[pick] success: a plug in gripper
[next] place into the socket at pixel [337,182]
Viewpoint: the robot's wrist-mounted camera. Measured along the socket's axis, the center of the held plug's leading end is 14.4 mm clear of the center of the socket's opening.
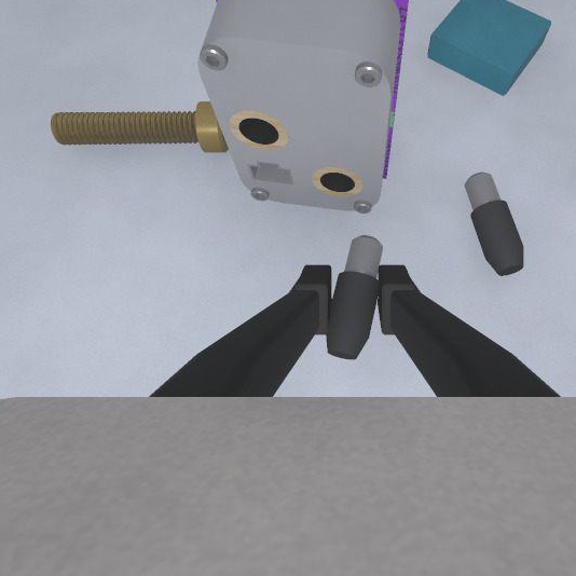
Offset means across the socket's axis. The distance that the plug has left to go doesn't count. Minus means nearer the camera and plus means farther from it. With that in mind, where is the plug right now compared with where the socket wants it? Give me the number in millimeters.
+8.3 mm
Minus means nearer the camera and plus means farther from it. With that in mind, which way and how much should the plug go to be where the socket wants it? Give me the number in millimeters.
-8.3 mm
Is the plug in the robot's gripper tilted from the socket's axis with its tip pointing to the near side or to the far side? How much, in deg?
0.6 degrees to the near side
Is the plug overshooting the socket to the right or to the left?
right
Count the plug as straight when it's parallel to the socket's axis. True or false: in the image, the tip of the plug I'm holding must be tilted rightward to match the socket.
False
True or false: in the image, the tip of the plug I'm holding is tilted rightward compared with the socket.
True
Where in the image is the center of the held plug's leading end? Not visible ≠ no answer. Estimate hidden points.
[368, 240]
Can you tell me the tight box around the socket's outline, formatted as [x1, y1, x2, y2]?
[320, 172, 354, 192]
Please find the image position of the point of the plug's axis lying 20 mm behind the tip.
[355, 298]
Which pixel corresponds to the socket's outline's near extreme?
[338, 172]
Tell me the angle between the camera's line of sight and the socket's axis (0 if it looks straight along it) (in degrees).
57.7
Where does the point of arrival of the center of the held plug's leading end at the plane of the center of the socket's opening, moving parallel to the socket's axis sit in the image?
[373, 202]
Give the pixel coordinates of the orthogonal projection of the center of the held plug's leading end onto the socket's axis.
[330, 222]
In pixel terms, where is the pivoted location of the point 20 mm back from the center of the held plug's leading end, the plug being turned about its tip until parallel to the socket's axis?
[360, 298]
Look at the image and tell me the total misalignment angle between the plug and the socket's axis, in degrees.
4.5
